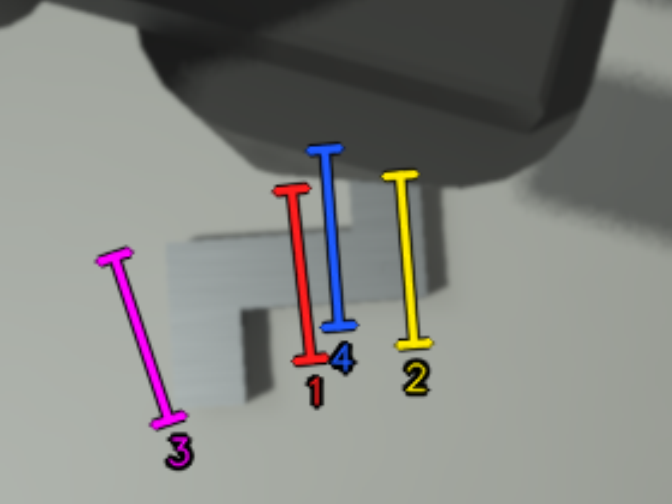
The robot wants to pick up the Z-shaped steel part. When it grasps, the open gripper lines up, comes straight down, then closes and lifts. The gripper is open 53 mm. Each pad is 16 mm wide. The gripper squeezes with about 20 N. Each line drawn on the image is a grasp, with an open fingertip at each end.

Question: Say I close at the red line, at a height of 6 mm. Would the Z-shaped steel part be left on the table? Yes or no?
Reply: No
